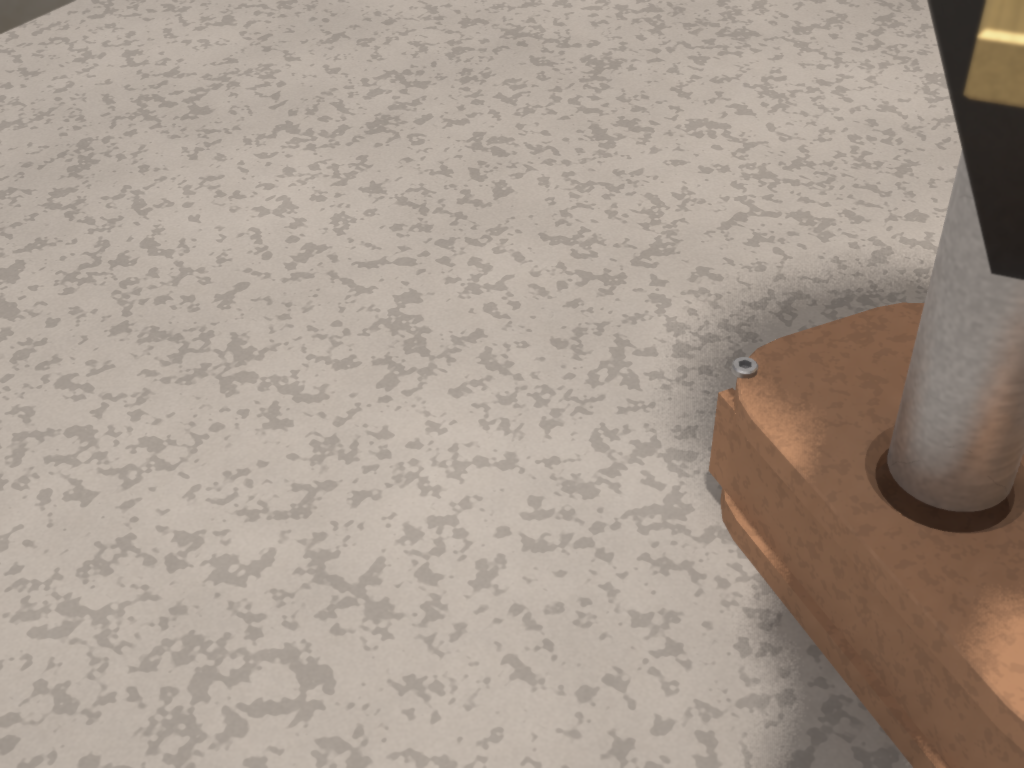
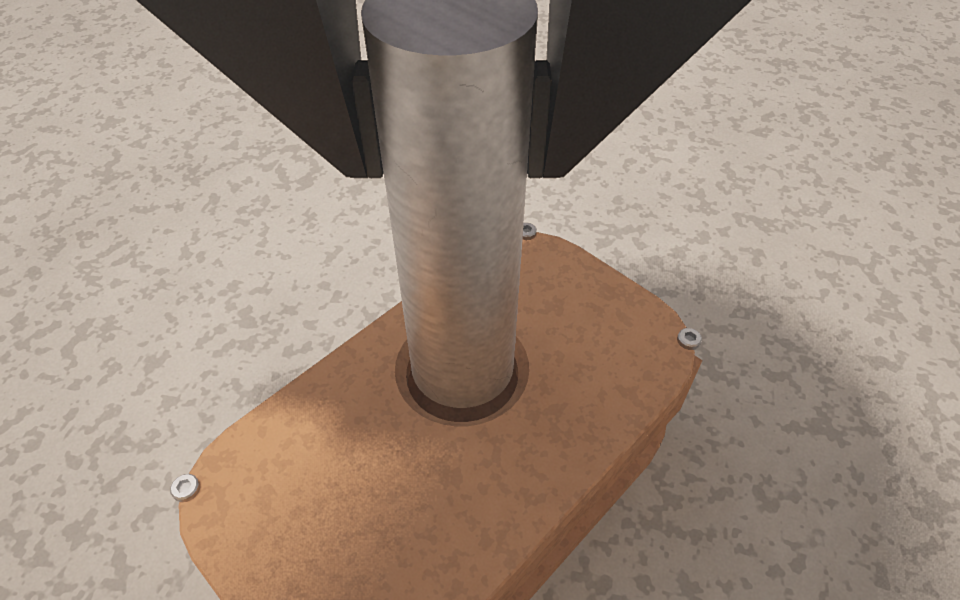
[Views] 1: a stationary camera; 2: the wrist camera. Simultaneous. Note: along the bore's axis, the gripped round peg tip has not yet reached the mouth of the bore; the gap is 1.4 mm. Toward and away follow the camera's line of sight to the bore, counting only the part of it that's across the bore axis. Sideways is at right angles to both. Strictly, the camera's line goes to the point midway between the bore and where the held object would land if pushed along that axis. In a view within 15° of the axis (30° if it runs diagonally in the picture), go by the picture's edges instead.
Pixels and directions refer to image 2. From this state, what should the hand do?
It's lined up and straight, so slide it straight in.
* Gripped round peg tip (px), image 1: (949,467)
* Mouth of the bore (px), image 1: (947,474)
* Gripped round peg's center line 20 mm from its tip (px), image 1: (977,371)
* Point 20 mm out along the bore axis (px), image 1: (974,379)
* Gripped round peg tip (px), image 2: (462,363)
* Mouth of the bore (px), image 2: (462,366)
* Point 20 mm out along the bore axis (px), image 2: (459,300)
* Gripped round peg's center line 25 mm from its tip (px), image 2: (459,275)
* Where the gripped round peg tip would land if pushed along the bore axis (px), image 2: (462,367)
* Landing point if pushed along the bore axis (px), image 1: (947,473)

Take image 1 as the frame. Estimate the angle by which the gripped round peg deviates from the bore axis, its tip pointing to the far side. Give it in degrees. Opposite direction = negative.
-0.2
